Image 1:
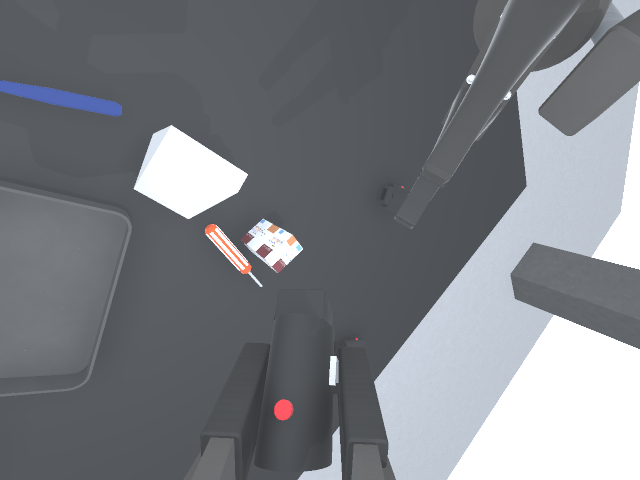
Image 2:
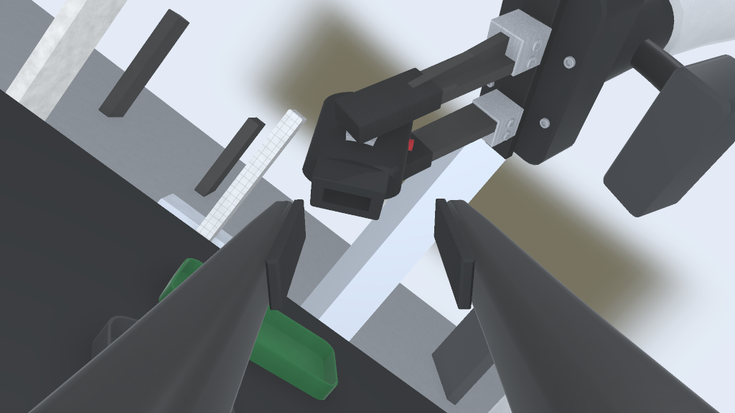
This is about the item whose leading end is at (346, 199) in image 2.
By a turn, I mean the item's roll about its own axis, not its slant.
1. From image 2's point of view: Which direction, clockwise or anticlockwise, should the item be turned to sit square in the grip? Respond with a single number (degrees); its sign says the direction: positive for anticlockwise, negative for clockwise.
+8
